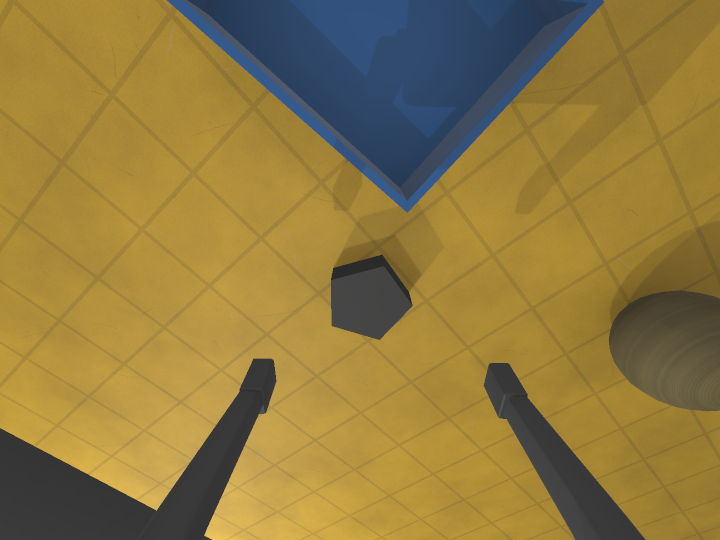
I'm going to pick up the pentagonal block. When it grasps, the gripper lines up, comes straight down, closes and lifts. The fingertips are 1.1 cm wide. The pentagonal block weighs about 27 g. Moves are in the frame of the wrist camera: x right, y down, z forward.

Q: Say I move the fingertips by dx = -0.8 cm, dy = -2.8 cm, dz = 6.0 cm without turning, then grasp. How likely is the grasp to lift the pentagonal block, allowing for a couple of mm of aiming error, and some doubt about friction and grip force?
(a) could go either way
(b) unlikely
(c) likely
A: c

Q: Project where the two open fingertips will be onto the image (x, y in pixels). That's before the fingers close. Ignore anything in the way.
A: (288, 294) and (435, 297)

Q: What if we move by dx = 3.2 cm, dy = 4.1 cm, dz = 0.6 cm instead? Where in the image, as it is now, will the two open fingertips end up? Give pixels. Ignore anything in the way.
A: (350, 457) and (551, 460)

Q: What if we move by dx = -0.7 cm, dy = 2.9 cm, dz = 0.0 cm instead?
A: (259, 437) and (470, 441)

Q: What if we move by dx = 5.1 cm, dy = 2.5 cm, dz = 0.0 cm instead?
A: (393, 428) and (603, 432)

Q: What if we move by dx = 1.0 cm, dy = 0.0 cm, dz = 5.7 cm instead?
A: (317, 341) and (465, 343)

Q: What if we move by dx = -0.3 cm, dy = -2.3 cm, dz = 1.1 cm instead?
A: (275, 313) and (470, 317)

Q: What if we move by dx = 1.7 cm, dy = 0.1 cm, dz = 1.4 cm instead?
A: (319, 363) and (510, 366)

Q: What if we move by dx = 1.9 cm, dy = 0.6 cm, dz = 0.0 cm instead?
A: (318, 383) and (528, 387)

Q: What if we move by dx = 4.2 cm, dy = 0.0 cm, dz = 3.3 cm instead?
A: (369, 351) and (539, 354)
